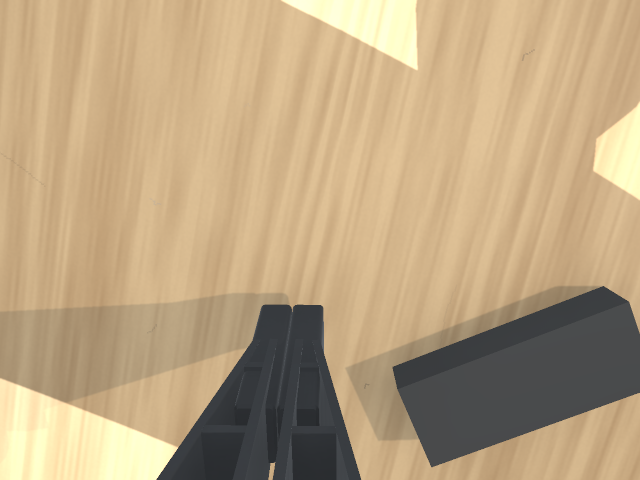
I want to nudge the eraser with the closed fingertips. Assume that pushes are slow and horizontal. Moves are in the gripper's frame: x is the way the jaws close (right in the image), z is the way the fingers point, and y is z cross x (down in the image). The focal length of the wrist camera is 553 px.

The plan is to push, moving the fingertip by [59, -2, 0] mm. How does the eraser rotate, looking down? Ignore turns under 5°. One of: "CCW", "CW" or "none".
CW
